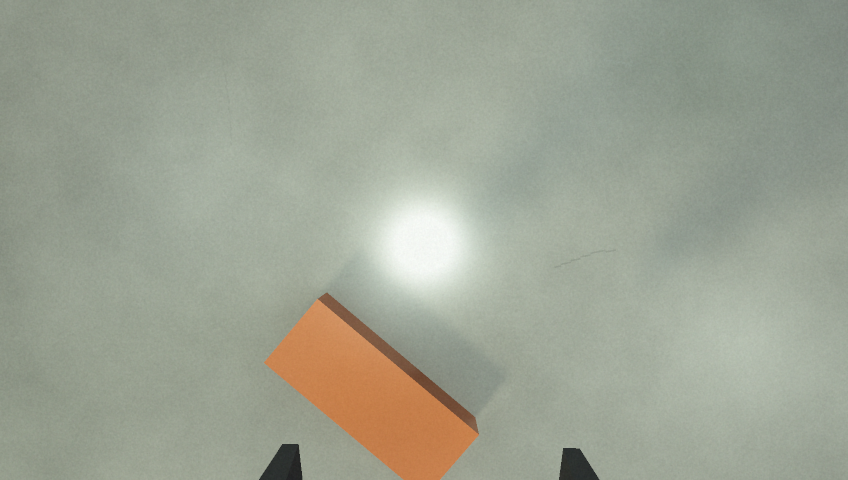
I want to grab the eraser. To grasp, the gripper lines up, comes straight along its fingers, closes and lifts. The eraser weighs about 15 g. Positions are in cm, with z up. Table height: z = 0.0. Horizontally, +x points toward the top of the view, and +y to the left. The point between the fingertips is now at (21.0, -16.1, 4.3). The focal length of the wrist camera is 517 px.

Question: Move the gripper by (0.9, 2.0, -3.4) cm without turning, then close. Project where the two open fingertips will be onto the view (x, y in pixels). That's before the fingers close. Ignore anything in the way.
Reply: (263, 378) and (462, 380)

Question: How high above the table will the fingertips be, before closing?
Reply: 0.8 cm

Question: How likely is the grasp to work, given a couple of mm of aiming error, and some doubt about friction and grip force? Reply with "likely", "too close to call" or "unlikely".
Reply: likely

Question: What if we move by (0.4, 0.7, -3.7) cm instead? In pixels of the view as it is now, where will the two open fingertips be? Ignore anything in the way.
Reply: (308, 390) and (505, 392)

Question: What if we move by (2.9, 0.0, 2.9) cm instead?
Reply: (254, 376) and (606, 381)
